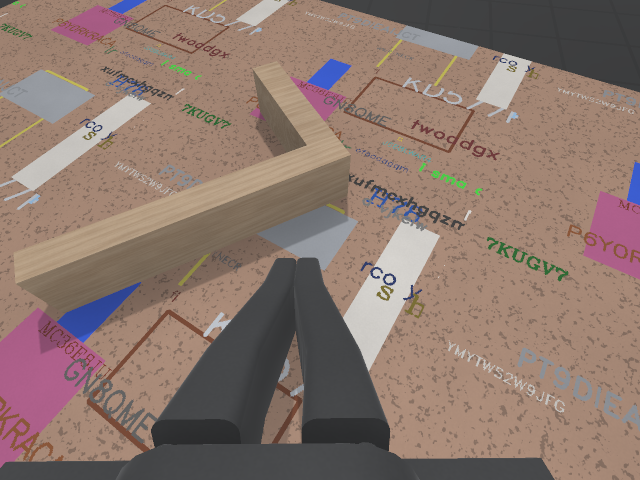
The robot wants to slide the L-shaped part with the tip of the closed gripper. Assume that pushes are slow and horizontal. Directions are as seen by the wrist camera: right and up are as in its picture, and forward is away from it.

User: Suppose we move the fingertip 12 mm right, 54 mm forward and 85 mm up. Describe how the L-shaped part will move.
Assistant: It slides, and turns counterclockwise by about 25° (seen from above).

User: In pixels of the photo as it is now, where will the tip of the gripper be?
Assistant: [325, 117]
